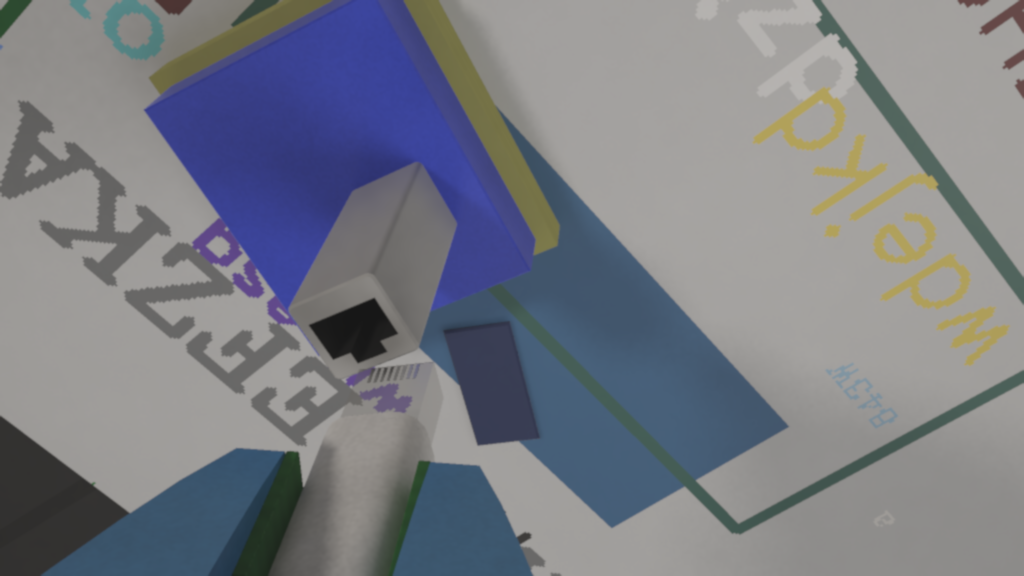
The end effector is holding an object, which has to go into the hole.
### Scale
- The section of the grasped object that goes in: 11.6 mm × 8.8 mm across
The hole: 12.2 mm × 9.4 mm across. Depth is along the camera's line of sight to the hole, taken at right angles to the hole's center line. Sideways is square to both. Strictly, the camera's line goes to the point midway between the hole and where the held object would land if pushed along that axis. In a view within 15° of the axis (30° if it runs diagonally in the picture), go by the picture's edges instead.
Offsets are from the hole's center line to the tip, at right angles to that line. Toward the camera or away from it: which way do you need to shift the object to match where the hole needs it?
Toward
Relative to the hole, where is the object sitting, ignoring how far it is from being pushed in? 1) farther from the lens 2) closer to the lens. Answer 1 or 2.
1
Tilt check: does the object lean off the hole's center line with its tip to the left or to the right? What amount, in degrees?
0°
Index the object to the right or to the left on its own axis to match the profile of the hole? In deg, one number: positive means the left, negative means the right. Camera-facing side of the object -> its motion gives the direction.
+17
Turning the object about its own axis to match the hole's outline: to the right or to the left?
left
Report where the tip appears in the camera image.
(401, 382)
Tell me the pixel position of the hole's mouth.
(353, 329)
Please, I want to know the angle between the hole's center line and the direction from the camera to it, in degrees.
36
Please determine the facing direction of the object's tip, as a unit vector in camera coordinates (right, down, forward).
[0.08, -0.51, 0.86]
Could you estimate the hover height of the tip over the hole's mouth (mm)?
7.4
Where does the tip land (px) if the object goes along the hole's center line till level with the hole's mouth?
(410, 354)
